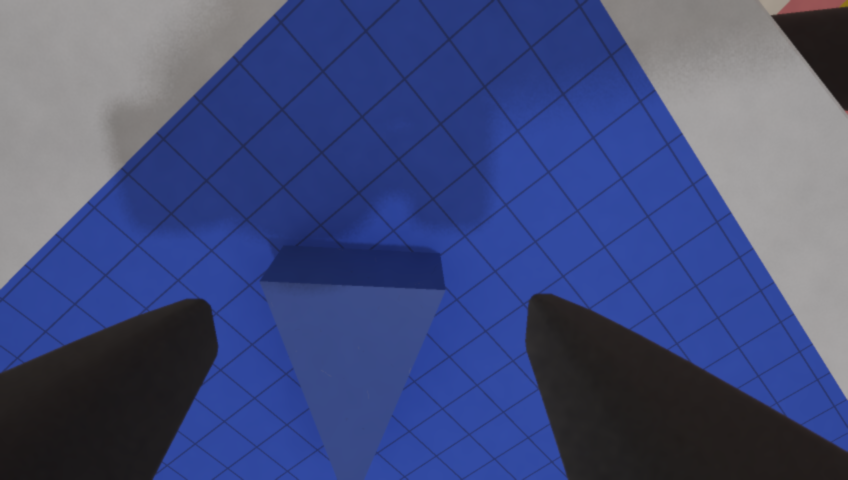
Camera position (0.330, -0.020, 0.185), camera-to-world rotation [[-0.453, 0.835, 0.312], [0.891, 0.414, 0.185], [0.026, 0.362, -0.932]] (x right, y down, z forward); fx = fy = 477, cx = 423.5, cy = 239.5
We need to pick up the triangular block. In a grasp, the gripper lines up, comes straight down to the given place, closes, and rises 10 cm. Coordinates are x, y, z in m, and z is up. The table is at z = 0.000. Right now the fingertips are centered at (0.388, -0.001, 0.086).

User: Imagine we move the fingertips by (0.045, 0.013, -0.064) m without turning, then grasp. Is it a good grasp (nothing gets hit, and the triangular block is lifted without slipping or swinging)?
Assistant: Yes.
